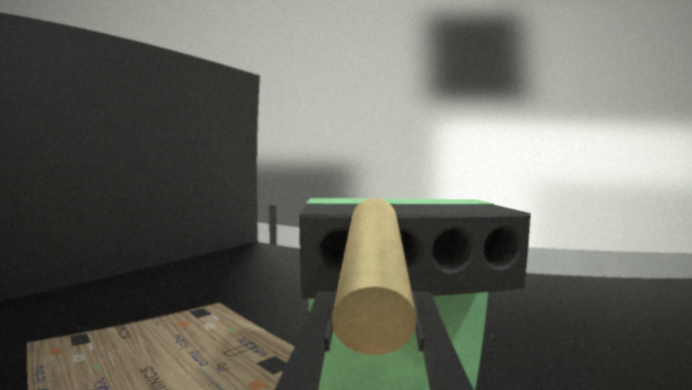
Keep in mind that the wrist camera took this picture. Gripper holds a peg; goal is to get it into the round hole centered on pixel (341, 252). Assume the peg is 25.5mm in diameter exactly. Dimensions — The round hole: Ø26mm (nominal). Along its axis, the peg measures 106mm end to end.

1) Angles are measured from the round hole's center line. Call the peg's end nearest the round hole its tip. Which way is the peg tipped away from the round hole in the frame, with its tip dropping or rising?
rising

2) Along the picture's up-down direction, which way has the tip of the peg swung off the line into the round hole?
Upward

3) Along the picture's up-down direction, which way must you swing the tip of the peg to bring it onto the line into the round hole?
Downward

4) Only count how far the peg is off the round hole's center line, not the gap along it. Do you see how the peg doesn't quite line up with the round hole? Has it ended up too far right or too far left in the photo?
It's ended up too far right.

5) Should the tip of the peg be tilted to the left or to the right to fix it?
The tip should be tilted to the left.

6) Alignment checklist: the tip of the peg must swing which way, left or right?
left

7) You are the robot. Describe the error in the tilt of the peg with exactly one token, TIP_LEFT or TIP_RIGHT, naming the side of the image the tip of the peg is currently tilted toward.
TIP_RIGHT

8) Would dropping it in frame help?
Yes

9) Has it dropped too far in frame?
No

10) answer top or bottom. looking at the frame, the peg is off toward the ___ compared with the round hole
top
